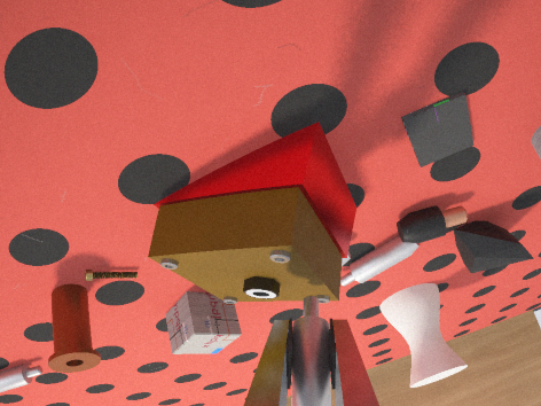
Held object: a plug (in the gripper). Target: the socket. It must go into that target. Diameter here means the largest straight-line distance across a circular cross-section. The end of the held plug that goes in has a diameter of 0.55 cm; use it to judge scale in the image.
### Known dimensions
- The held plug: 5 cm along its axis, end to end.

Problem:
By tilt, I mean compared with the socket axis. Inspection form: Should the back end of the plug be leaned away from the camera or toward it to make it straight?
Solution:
The back end should be leaned 18.0° away from the camera.
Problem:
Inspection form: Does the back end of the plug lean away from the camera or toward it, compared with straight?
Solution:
The back end leans 18.0° toward the camera.
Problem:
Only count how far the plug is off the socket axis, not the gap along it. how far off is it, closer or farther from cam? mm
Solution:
closer, 3.5 mm
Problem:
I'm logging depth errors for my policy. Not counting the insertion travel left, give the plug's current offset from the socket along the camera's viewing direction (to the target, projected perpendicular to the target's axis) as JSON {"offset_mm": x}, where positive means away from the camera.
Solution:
{"offset_mm": -3.5}
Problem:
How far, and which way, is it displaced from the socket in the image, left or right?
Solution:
18.0 mm right
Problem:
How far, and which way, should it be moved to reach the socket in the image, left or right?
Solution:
18.0 mm left
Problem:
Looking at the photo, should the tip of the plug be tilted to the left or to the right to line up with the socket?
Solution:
To the right.
